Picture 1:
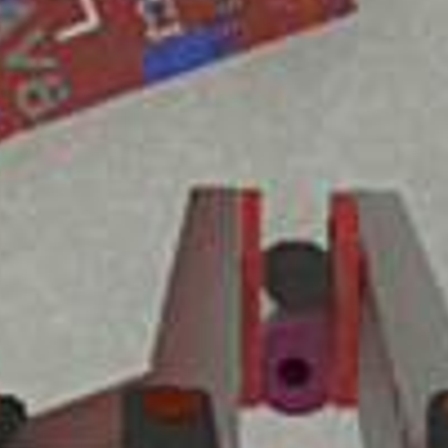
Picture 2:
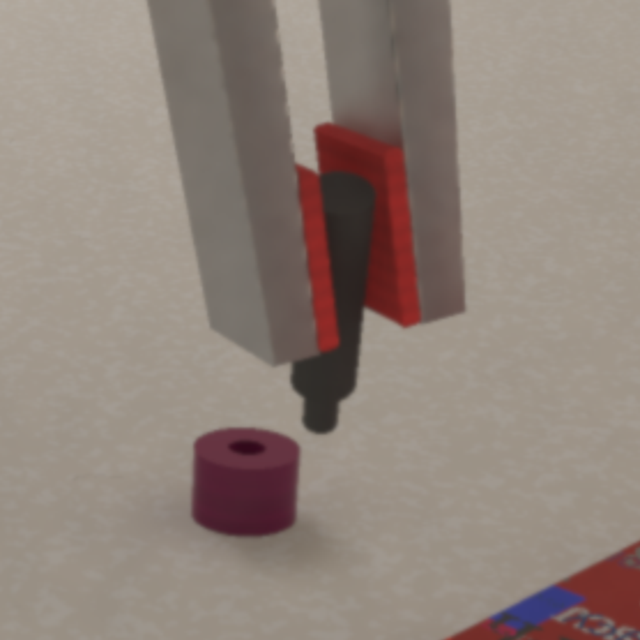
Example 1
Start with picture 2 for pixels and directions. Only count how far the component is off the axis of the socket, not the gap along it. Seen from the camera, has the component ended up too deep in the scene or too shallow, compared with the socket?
Too shallow
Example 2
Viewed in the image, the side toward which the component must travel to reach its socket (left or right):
Left
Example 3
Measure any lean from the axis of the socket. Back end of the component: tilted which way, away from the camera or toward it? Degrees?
Toward the camera, 20°
